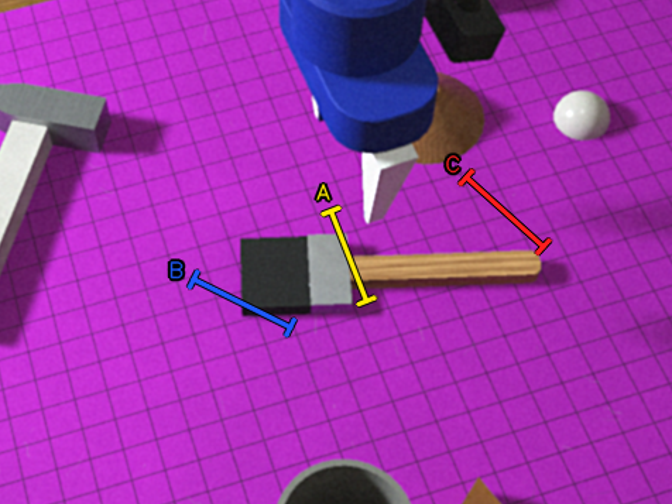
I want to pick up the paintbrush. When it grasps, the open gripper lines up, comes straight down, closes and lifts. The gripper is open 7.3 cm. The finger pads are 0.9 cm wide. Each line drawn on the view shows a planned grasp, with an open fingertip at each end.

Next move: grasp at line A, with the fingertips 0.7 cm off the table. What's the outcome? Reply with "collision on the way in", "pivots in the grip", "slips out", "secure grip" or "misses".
secure grip
